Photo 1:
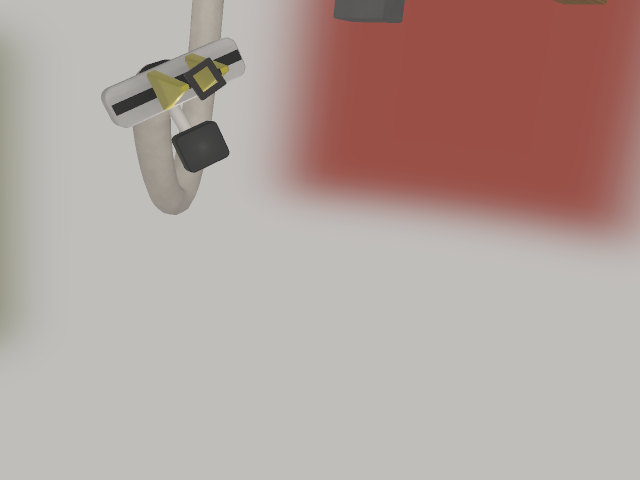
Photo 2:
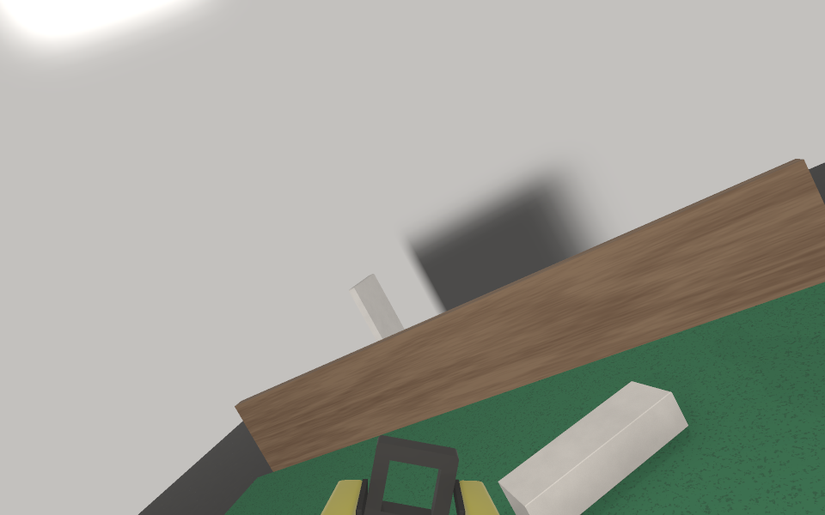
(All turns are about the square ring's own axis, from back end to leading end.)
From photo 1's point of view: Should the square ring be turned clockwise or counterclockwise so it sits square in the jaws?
clockwise
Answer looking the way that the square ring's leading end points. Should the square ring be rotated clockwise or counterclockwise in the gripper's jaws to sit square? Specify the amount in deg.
counterclockwise, 10°
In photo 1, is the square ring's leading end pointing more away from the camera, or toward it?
toward
